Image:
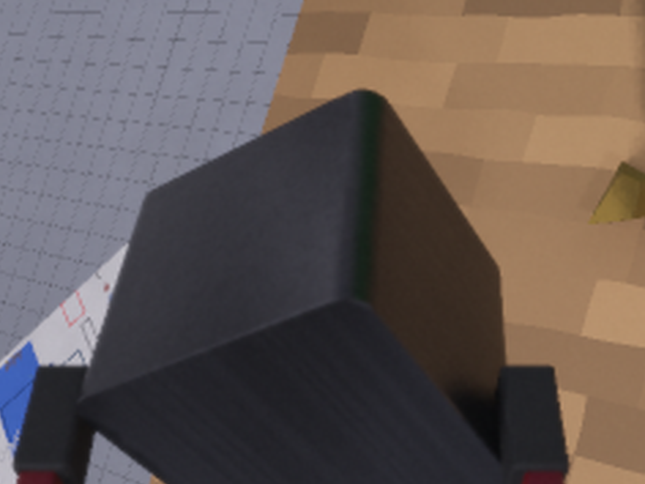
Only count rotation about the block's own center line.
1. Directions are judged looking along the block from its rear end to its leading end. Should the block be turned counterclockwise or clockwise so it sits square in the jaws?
clockwise
